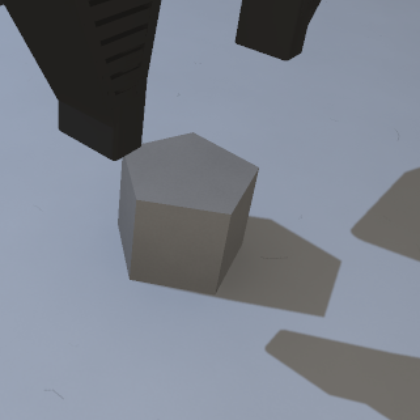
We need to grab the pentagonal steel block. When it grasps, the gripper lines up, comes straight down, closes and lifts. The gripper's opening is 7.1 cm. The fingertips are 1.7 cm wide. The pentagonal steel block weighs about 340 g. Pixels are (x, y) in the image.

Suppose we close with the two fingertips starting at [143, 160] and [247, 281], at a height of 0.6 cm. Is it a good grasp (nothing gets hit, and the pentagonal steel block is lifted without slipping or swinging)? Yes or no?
Yes
